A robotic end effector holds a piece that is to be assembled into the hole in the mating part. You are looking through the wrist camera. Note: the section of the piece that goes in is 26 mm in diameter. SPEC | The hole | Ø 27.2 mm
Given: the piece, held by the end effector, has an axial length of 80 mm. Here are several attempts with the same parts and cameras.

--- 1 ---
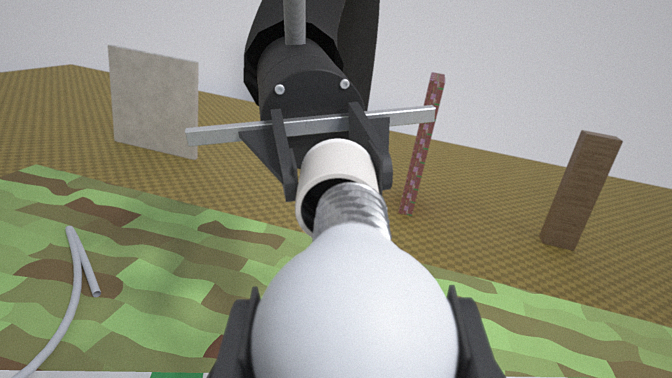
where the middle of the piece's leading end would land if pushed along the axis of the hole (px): (351,210)
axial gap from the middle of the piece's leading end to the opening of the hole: 0.0006 m

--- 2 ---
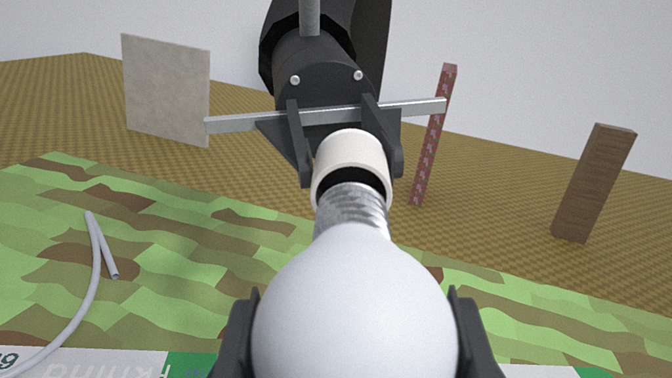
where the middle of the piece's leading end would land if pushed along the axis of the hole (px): (351,197)
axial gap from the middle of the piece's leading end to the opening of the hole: 0.0092 m

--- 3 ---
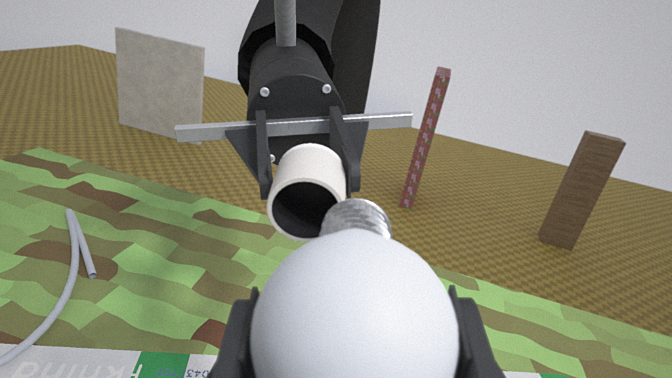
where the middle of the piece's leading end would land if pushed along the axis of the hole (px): (355,209)
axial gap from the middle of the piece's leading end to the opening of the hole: 0.0126 m
